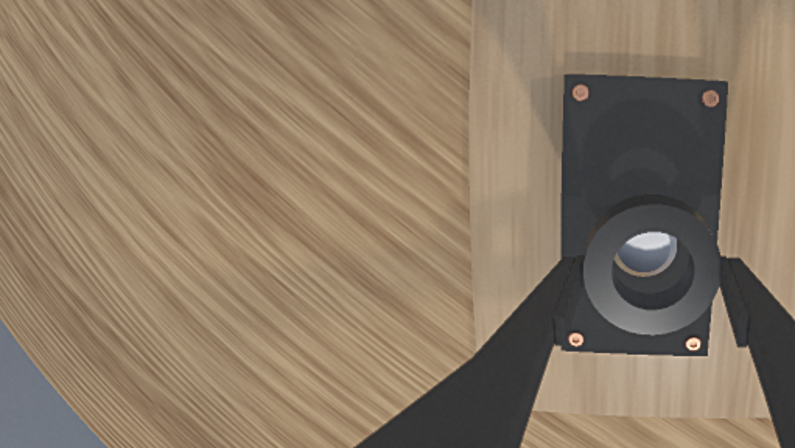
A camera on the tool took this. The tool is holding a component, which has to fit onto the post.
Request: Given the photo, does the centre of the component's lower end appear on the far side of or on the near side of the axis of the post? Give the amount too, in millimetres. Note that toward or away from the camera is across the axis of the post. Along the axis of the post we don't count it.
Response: Far side, 0.6 mm

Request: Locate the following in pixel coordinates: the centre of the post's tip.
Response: [643, 247]

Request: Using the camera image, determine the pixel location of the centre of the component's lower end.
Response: [650, 257]

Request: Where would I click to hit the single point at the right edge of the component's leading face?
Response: [714, 254]

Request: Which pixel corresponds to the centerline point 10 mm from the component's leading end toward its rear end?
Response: [652, 269]

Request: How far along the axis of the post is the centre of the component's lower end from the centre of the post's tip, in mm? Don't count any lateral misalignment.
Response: 7.7 mm

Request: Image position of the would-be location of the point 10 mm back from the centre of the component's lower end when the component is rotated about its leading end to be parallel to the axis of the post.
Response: [650, 269]

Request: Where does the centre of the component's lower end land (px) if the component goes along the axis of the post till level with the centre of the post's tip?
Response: [649, 249]
